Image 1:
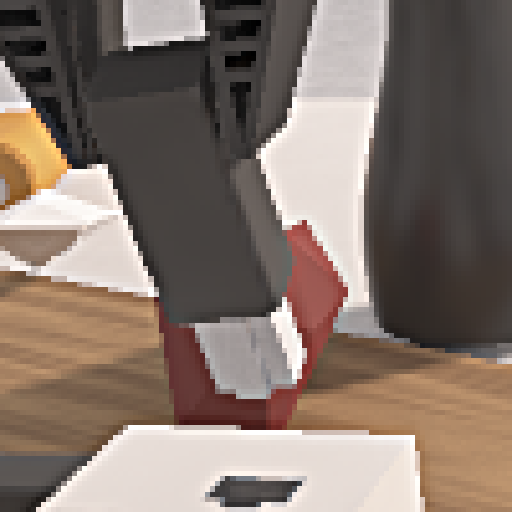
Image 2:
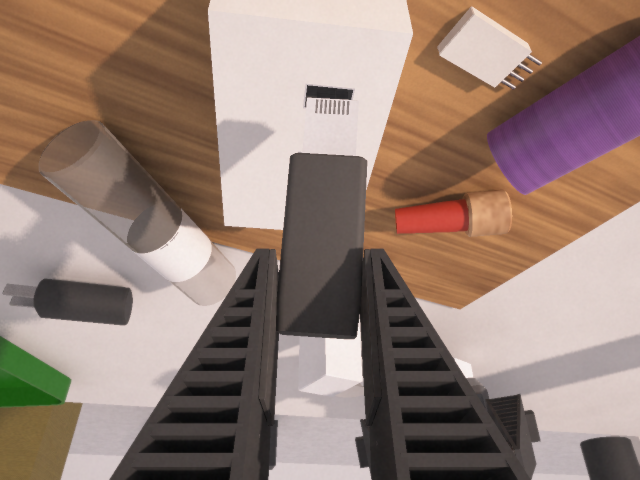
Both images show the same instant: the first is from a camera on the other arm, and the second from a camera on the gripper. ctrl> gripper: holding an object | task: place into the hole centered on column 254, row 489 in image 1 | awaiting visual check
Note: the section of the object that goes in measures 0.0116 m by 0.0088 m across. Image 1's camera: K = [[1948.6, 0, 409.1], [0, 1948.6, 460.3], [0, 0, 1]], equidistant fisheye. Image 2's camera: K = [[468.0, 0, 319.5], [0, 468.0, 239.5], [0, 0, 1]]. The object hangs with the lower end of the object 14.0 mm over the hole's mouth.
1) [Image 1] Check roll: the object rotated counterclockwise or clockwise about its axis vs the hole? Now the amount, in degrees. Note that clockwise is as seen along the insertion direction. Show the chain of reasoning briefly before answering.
Across its leading end, its midline runs from (224, 376) to (301, 370)
Matched to the hole, that would run from (225, 373) to (300, 373)
So it's rolled about 7° counterclockwise
Final answer: 7 degrees counterclockwise

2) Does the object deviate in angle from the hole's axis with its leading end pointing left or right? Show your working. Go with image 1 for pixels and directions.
Leading end at (262, 373)
50 mm back along its center line: (153, 82)
If it were straight, that would be at (215, 27)
The difference has a component of 67.9 px left
At about 7.7 px/mm, that's 67.9 / 7.7 = 8.8 mm
Its back end leans asin(8.8 / 50) = 10° that way, so its leading end points right
Final answer: Right

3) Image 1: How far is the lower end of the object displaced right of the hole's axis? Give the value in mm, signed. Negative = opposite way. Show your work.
Leading end at (262, 373), hole at (254, 489)
Gap along the axis ≈ 14.0 mm
Pushed straight in, it lands at (275, 463)
Its miss has a component of 24.5 px right
Scale that way ≈ 7.03 px/mm
Offset = 24.5 / 7.03 = 3.5 mm
Final answer: 3.5

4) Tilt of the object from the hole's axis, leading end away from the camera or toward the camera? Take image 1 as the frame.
Away

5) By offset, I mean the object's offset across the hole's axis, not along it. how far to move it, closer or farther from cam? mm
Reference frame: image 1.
closer, 8.0 mm

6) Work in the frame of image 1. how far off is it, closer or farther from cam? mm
farther, 8.0 mm

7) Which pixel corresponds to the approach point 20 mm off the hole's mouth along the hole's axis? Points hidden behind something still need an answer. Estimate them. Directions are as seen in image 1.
(235, 357)

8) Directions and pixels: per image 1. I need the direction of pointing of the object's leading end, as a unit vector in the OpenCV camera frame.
[0.23, 0.71, 0.67]

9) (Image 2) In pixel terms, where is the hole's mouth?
(328, 98)

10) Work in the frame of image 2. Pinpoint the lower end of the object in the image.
(332, 106)

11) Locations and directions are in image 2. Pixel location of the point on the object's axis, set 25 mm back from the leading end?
(325, 208)

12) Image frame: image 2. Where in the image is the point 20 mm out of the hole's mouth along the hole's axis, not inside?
(329, 152)

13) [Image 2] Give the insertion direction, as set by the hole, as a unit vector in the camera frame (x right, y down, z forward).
[0.00, -0.81, 0.58]

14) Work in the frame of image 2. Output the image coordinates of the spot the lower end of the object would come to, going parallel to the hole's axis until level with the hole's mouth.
(331, 69)

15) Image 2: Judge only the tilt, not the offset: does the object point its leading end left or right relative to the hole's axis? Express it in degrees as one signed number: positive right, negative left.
5

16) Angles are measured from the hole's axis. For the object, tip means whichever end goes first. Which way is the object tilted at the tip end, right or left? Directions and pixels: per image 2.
Right
